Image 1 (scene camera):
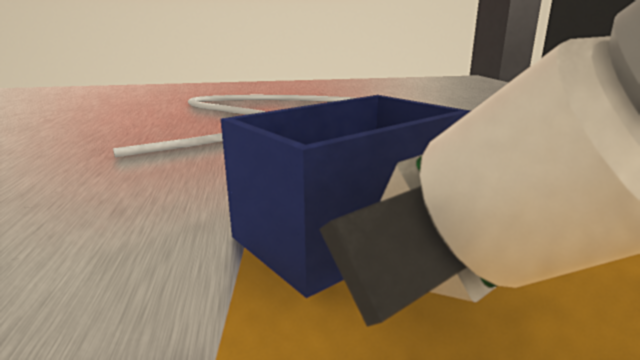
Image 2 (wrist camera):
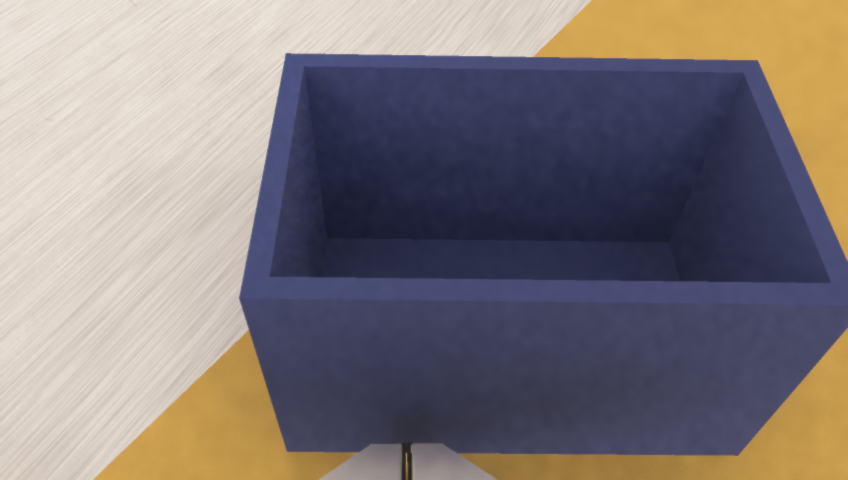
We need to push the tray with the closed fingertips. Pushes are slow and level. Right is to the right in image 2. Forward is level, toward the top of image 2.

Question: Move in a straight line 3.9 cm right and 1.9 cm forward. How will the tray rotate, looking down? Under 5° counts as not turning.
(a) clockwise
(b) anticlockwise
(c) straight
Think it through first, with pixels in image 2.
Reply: The push goes from (406, 479) to (598, 388).
In image 2, it goes mostly right.
The center of mass is at (515, 272). Projected to the push's height, it's at (509, 304).
The push's line passes below the center of mass.
Pushing right, below the center of mass, turns it counterclockwise.
Answer: b
